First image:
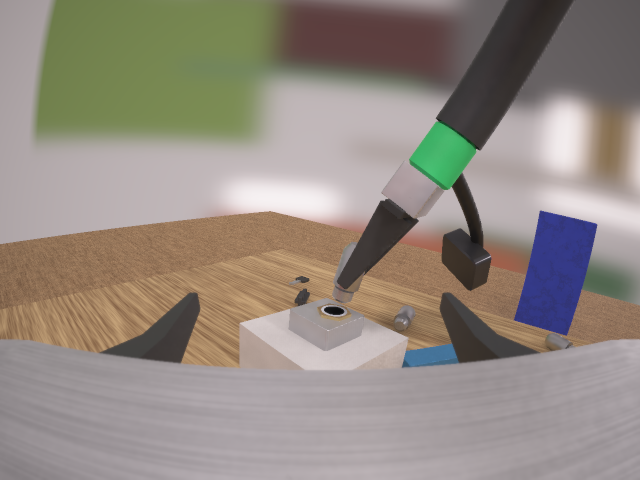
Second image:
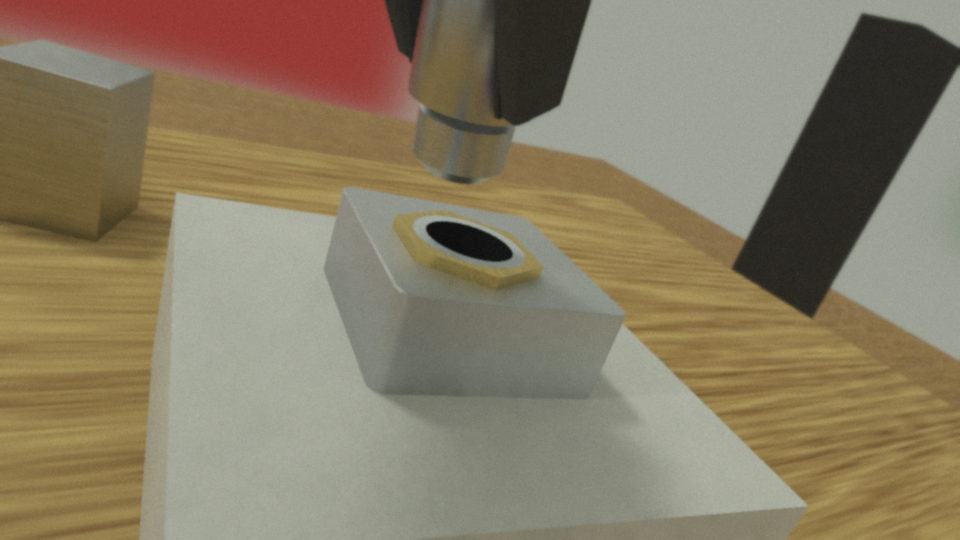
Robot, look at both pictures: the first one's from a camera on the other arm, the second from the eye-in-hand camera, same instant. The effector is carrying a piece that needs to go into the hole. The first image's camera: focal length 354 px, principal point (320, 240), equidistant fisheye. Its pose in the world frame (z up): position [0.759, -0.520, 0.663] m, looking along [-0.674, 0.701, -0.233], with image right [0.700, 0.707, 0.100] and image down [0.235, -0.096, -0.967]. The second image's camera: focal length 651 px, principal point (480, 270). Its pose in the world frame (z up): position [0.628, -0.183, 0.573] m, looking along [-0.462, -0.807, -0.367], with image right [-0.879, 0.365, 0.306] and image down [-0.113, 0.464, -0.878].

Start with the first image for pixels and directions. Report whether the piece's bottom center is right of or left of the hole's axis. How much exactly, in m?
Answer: Right, 0.0046 m

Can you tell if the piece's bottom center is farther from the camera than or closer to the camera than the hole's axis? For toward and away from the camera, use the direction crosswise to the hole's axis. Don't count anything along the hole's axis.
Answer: Closer

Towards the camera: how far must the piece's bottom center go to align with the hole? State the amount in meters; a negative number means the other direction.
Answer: -0.0057

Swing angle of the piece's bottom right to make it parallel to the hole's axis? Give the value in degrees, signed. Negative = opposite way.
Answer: 11

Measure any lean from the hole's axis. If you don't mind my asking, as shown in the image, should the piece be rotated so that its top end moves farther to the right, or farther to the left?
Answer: Its top end should move 11° farther to the left.
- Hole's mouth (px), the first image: (334, 310)
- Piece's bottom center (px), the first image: (340, 299)
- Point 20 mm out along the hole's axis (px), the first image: (336, 290)
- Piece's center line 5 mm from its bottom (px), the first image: (342, 294)
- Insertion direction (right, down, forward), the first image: [-0.10, 0.97, 0.23]
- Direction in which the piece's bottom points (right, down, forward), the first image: [-0.29, 0.93, 0.23]
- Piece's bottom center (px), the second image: (455, 168)
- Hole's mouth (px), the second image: (469, 240)
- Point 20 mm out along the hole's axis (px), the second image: (500, 148)
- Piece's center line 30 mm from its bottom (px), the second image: (491, 9)
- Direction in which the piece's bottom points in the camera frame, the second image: [-0.22, 0.82, 0.53]
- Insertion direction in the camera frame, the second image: [-0.31, 0.88, 0.37]
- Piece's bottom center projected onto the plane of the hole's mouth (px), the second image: (435, 232)
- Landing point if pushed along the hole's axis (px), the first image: (338, 313)

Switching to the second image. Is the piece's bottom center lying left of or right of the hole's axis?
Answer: Left

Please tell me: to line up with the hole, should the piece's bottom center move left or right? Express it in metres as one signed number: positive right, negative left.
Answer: 0.0070
